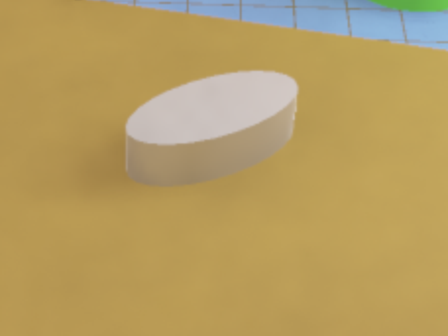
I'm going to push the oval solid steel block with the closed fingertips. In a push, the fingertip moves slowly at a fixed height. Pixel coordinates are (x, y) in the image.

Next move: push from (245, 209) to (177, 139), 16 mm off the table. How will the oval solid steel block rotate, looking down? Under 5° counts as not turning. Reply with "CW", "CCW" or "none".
CW
